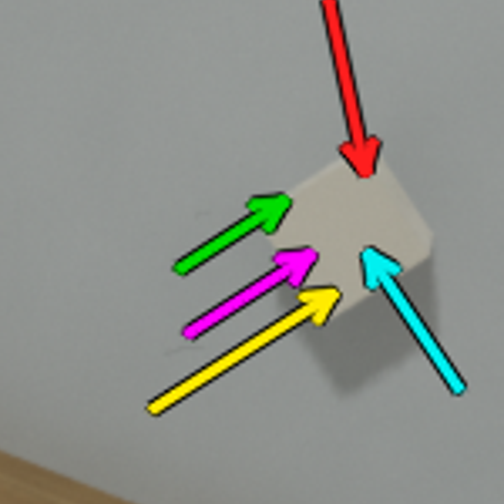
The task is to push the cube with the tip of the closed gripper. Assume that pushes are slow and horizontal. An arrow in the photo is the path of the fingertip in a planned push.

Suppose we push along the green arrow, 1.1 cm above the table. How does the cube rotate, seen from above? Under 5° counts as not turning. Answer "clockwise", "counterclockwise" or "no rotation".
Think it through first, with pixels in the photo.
The push goes from [180, 268] to [283, 201].
In the photo, it goes mostly right.
The center of mass is at [348, 227].
The push's line passes above the center of mass.
Pushing right, above the center of mass, turns it clockwise.
Answer: clockwise
